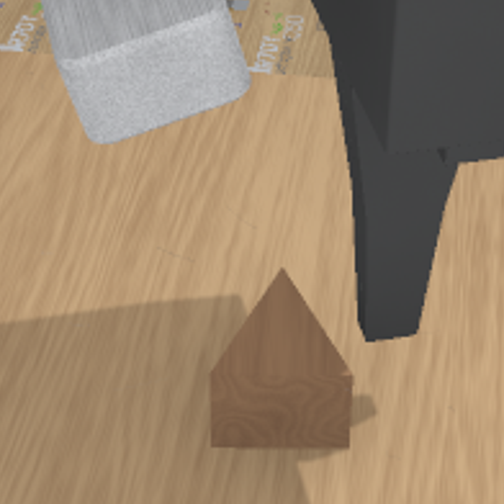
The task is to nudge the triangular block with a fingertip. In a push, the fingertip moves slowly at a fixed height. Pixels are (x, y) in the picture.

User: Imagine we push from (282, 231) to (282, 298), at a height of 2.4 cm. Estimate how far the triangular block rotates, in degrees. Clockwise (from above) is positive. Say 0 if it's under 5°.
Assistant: 0
